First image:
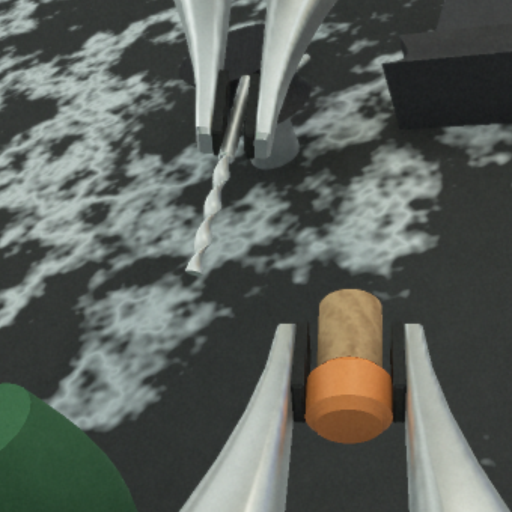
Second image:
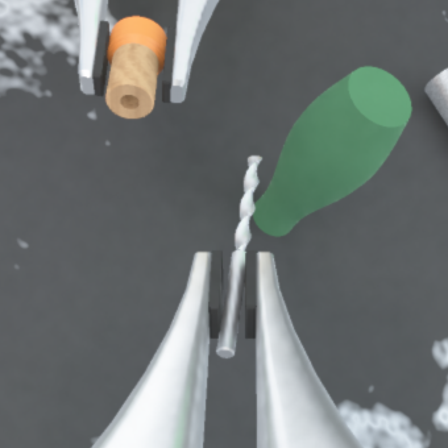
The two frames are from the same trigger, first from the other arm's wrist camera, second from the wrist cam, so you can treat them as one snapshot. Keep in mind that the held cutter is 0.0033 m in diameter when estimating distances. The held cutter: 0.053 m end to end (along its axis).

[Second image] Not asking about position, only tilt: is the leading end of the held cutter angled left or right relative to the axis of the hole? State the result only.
right

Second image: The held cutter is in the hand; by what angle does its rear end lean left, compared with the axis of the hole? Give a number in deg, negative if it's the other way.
6.4

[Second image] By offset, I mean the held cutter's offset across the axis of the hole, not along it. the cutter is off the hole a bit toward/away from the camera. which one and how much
away, 3.9 mm

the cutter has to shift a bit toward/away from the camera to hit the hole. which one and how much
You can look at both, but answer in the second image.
toward, 3.9 mm

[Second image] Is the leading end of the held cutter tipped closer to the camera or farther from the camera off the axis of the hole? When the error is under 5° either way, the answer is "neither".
neither

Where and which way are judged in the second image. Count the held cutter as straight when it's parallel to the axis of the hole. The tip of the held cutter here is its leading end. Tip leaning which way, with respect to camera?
Away from the camera.

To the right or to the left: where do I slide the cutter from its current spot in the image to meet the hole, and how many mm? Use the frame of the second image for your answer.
To the left, 29.2 mm

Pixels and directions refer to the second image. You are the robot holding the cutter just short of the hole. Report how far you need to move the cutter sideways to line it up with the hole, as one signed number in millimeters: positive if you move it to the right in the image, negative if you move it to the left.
-29.2 mm
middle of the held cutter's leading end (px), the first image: (194, 273)
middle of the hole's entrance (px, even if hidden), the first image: (350, 307)
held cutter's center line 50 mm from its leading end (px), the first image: (245, 89)
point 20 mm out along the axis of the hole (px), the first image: (351, 223)
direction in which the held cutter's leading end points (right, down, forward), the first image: [-0.11, 0.84, -0.54]
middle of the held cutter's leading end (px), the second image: (255, 158)
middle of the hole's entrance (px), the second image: (129, 102)
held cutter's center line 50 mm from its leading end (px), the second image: (227, 340)
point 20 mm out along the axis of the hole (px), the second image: (120, 165)
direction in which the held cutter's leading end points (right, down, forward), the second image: [0.11, -0.74, 0.66]
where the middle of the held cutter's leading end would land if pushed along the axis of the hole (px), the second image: (254, 125)
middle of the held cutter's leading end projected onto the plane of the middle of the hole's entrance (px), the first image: (186, 319)

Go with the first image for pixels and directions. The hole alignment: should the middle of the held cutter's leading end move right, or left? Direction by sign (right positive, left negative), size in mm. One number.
28.4

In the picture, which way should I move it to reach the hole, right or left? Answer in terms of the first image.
right
